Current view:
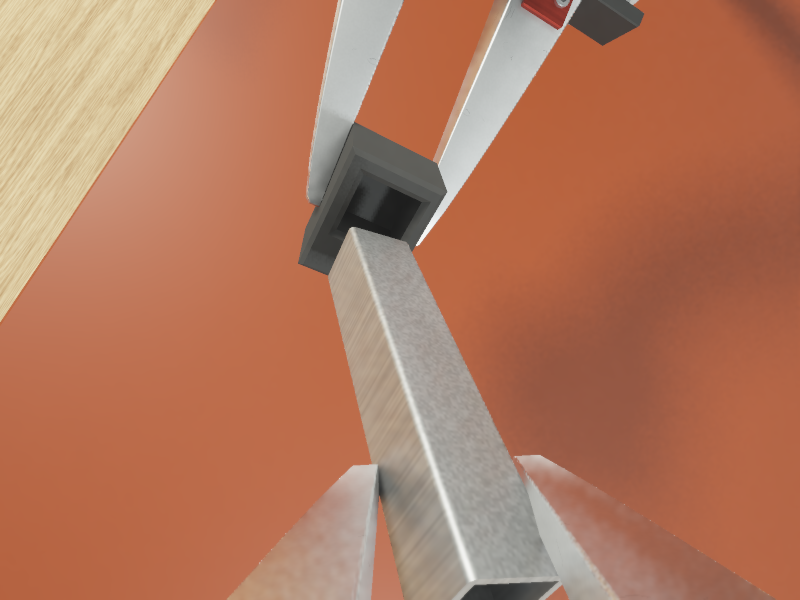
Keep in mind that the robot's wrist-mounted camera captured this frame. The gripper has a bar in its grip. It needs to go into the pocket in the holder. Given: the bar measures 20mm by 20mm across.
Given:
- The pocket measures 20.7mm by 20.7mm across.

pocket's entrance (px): (378, 218)
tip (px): (368, 261)
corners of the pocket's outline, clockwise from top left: (363, 176), (422, 204), (392, 256), (336, 232)
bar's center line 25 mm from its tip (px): (385, 311)
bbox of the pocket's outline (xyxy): [336, 176, 422, 256]
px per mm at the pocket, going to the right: 3.1
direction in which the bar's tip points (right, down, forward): [-0.24, -0.60, 0.76]
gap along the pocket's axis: 12.4 mm
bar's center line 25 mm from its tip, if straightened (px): (368, 306)
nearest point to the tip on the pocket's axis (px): (380, 235)

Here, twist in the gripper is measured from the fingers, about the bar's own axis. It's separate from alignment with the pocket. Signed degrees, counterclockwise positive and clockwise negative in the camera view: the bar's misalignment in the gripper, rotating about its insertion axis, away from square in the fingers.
-29°

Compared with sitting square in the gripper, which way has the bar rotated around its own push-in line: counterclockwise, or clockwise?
It has rotated clockwise, by 29 degrees.

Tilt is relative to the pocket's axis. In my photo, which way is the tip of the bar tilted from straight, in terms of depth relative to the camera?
Toward the camera

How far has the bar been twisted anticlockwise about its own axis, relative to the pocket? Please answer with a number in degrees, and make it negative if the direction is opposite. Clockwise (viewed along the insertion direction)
2

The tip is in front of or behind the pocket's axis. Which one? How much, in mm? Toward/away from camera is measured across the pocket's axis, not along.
8.7 mm behind

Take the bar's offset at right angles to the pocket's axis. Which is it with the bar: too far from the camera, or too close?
Too far from the camera, 8.7 mm.
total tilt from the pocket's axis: 12°
